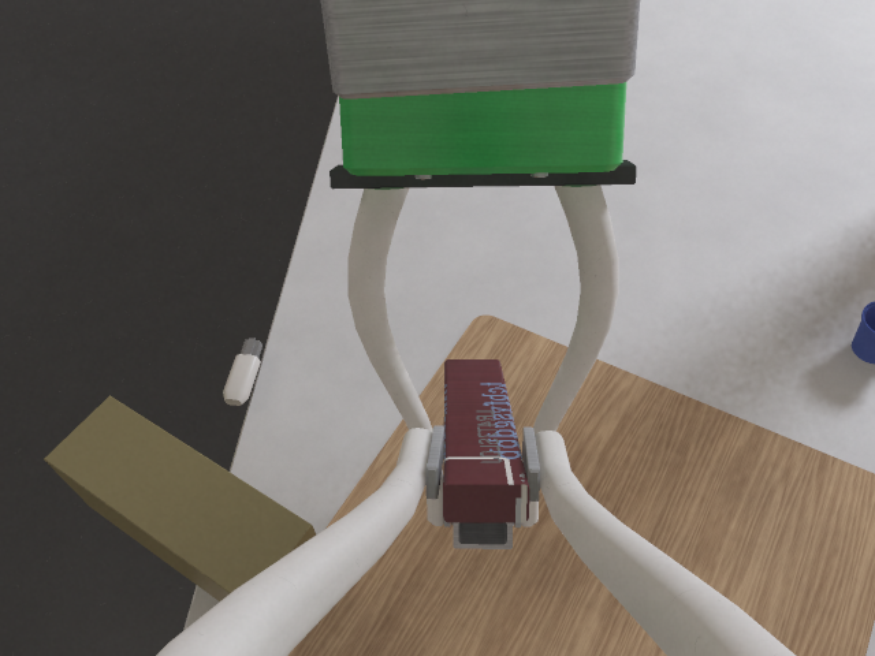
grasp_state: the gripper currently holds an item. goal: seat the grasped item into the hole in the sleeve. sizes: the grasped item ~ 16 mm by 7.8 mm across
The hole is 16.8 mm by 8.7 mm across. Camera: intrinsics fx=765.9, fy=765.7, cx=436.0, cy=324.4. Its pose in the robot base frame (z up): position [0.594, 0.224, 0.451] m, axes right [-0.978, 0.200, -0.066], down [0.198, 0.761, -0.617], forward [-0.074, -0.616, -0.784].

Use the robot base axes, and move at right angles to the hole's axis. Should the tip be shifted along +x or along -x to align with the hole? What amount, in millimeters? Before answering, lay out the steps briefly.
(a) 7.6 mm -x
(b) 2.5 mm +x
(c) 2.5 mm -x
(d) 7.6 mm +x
Move right ≈ 3.3 mm, along [-0.97, 0.24, -0.02]
Move to the far side ≈ 67.6 mm, along [0.16, 0.59, -0.79]
x: 3.3 × -0.97 + 67.6 × 0.16 = 7.6 mm
Final answer: d
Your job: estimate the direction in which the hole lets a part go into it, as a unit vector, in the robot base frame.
[-0.17, -0.77, -0.61]
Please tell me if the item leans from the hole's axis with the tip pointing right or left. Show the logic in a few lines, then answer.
Tip at (472, 372)
50 mm back along its center line: (479, 441)
If it were straight, that would be at (470, 441)
The difference has a component of 9.1 px right
At about 4.49 px/mm, that's 9.1 / 4.49 = 2.0 mm
Its tail end leans asin(2.0 / 50) = 2° that way, so its tip points left
Final answer: Left
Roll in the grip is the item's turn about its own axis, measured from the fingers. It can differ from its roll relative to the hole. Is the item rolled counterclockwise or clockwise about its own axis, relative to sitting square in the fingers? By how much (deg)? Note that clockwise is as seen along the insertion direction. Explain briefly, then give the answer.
Across its tip, its midline runs from (444, 372) to (500, 372)
Square in the fingers, that would run from (444, 372) to (500, 372)
So it's rolled about 0°
Final answer: 0 degrees
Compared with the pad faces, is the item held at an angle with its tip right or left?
Left
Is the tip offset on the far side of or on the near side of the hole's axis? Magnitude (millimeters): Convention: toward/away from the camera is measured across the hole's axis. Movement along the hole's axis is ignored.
67.6 mm to the near side
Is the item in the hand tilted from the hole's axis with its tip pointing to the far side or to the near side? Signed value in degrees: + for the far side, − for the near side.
0
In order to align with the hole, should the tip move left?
No
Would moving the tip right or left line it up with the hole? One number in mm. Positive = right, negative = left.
3.3
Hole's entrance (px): (482, 533)
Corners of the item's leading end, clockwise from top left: (444, 359), (500, 359), (500, 385), (444, 385)
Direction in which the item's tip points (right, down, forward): [0.01, -0.25, 0.97]
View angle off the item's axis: 18 degrees
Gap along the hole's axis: 29.5 mm
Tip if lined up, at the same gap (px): (483, 581)
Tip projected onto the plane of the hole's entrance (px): (473, 344)
